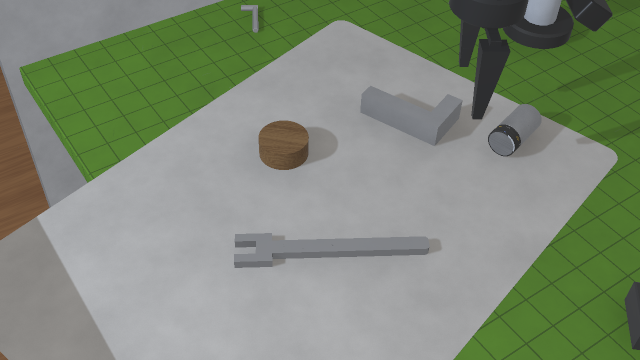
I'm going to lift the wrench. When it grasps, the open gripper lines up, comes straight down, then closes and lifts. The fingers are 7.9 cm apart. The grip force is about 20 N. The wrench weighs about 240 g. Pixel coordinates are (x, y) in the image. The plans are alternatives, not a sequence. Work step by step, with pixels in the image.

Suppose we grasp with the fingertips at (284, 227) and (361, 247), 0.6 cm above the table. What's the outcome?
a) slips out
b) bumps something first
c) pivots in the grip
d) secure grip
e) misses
Way in: a finger hits the wrench at (360, 249).
Answer: b

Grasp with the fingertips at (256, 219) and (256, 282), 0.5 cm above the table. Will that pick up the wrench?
Way in: clear.
The fingers overlap it by 0.5 cm from their tips.
Width at the pads: 3.3 cm
Once gripped, the pads press on it head-on.
Weight: about 240 g
Center of mass: (323, 248), 6.4 cm horizontally from the middle of where it's gripped
The pads can hold that.
Answer: Yes.

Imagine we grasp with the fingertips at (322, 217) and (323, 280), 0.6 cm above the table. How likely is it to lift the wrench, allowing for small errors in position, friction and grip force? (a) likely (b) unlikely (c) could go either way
Way in: clear.
The fingers overlap it by 0.3 cm from their tips.
Width at the pads: 1.5 cm
Once gripped, the pads press on it head-on.
Weight: about 240 g
Center of mass: (323, 248), 0.1 cm horizontally from the middle of where it's gripped
The pads can hold that.
Answer: a

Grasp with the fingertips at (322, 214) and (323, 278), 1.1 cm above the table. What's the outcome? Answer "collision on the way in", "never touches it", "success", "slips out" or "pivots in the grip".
Way in: clear.
Between the pads: nothing. They close 0.2 cm short of it.
Answer: never touches it

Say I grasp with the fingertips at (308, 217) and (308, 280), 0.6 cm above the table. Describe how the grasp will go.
Way in: clear.
The fingers overlap it by 0.3 cm from their tips.
Width at the pads: 1.5 cm
Once gripped, the pads press on it head-on.
Weight: about 240 g
Center of mass: (323, 248), 1.4 cm horizontally from the middle of where it's gripped
The pads can hold that.
Answer: It's held firmly, and lifts cleanly.

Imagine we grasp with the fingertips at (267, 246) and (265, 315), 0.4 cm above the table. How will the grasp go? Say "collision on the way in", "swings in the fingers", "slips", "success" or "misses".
Way in: a finger hits the wrench at (263, 243).
Answer: collision on the way in
